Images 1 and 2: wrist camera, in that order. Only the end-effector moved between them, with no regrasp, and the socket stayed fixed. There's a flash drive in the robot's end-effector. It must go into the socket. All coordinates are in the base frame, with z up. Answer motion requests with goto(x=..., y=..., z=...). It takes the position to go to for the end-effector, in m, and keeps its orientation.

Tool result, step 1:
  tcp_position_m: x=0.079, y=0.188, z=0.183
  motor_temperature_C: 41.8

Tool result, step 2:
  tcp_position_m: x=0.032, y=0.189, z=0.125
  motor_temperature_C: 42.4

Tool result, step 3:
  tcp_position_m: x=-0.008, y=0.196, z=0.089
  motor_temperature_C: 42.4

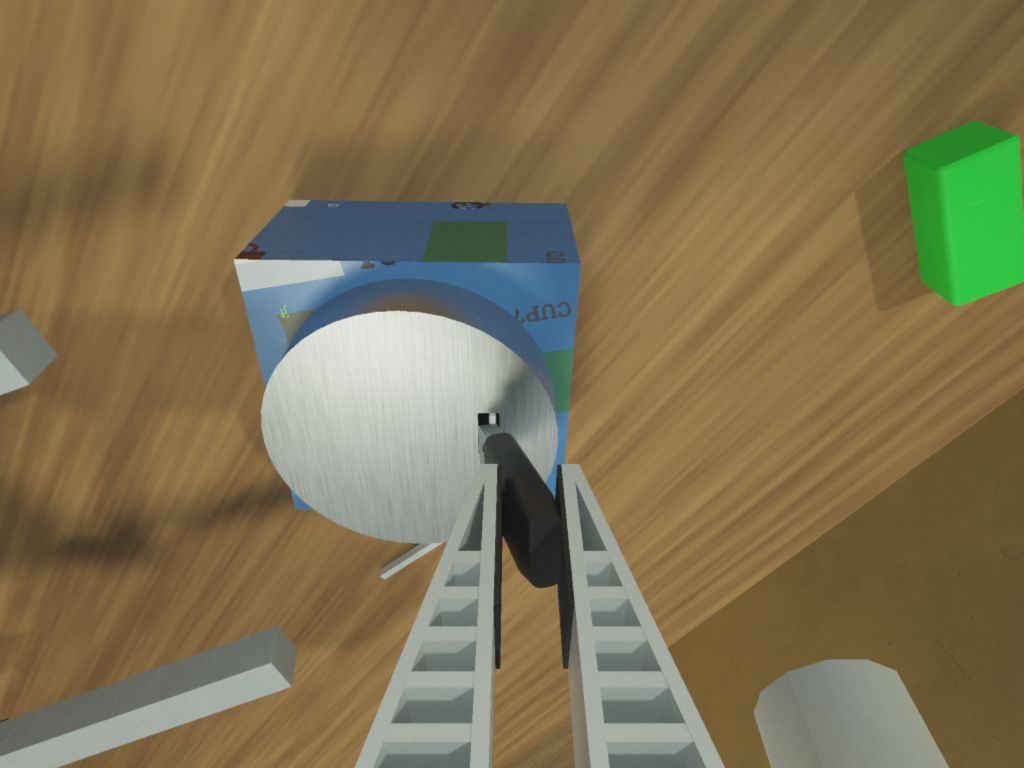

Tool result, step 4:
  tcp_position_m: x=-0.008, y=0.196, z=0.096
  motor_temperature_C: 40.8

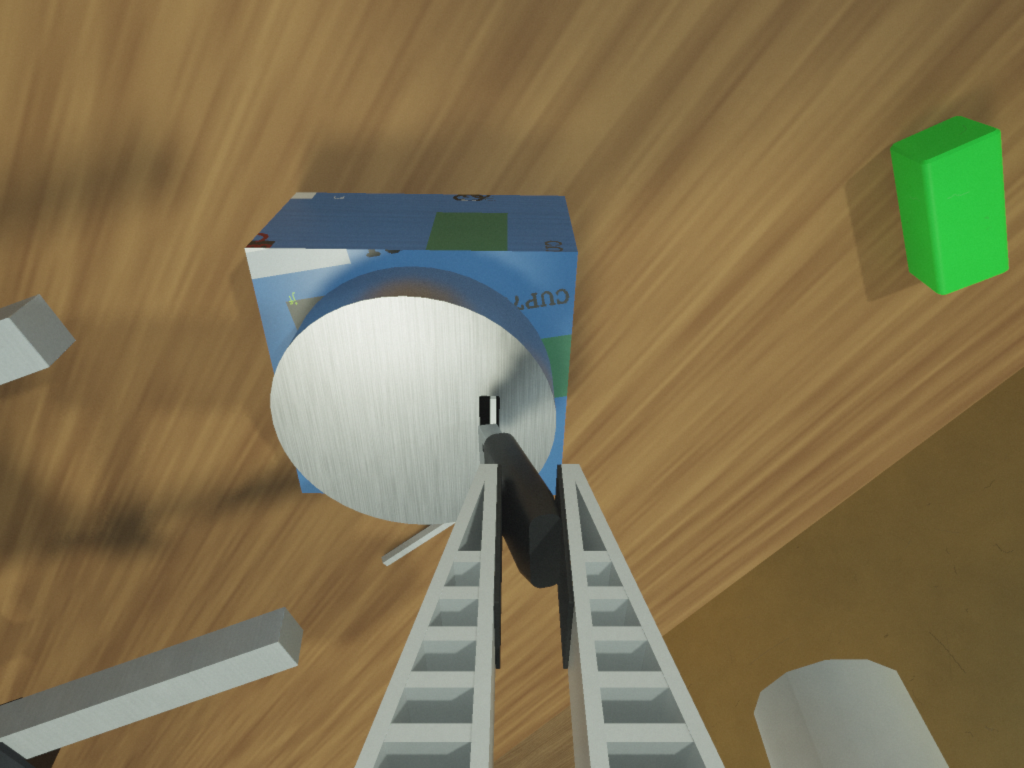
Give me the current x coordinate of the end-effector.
-0.008
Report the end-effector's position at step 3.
x=-0.008, y=0.196, z=0.089
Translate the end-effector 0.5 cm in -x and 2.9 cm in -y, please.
goto(x=-0.013, y=0.167, z=0.096)
